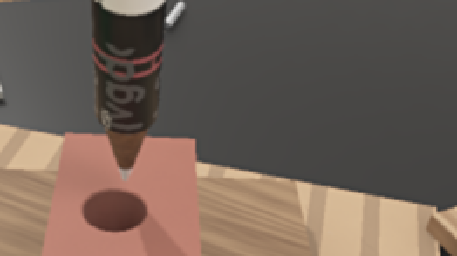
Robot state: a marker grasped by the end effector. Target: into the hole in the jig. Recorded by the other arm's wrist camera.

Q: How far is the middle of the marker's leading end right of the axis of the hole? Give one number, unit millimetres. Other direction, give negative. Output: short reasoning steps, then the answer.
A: Lower end at (125, 178), hole at (114, 209)
Gap along the axis ≈ 3.2 mm
Pushed straight in, it lands at (125, 187)
Its miss has a component of 10.4 px right
Scale that way ≈ 3.51 px/mm
Offset = 10.4 / 3.51 = 3.0 mm
So: 3.0
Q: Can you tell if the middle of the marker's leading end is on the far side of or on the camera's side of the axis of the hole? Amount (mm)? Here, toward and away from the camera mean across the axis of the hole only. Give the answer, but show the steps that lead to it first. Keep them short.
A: Lower end at (125, 178), hole at (114, 209)
Gap along the axis ≈ 3.2 mm
Pushed straight in, it lands at (125, 187)
Its miss has a component of 21.8 px away from the camera
Scale that way ≈ 2.24 px/mm
Offset = 21.8 / 2.24 = 9.7 mm
So: far side, 9.7 mm
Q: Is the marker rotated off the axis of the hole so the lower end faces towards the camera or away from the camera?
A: away
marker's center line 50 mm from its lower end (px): (128, 45)
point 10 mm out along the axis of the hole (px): (114, 181)
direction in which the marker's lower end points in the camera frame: [-0.09, 0.53, 0.84]
